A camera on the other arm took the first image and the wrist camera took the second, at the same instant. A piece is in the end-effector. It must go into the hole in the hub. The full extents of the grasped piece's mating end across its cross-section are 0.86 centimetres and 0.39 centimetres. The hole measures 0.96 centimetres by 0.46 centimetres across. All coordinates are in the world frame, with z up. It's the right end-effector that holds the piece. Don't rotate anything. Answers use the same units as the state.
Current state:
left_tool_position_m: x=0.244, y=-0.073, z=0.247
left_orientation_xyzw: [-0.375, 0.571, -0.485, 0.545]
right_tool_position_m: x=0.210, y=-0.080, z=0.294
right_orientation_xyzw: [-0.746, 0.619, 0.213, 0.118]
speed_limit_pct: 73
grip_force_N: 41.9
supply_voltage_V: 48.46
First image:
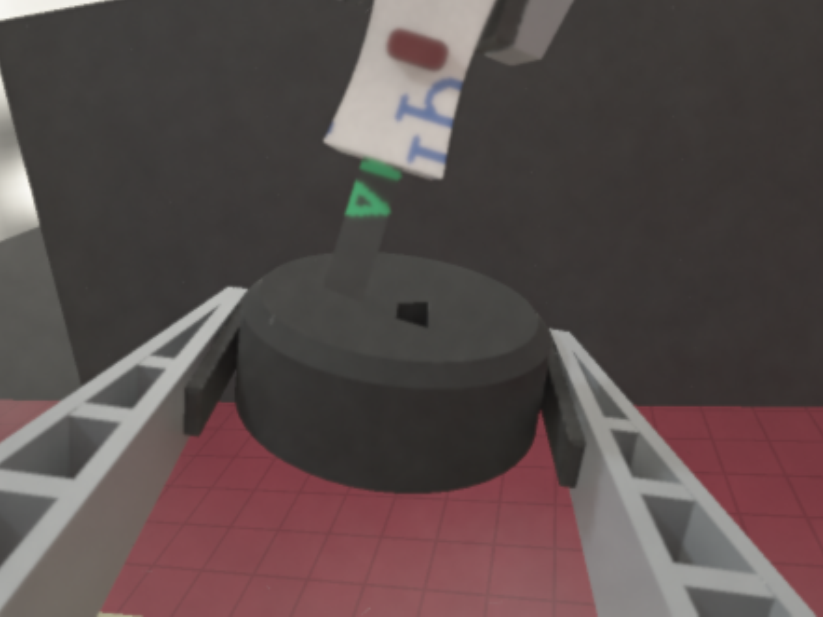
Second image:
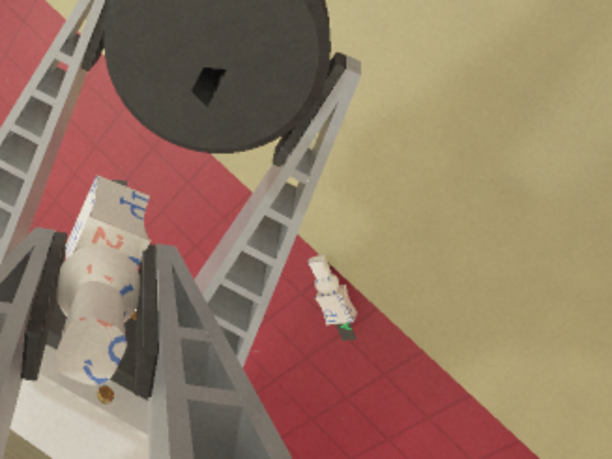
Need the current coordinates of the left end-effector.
x=0.244, y=-0.073, z=0.247
